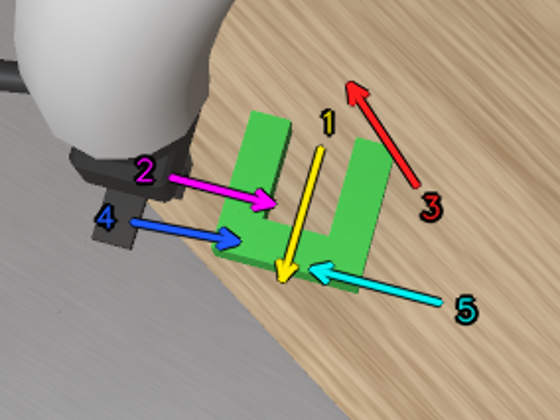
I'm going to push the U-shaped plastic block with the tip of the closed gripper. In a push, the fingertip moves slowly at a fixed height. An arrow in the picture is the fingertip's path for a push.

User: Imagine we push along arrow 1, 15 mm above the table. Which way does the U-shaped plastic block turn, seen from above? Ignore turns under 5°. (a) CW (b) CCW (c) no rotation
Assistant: c
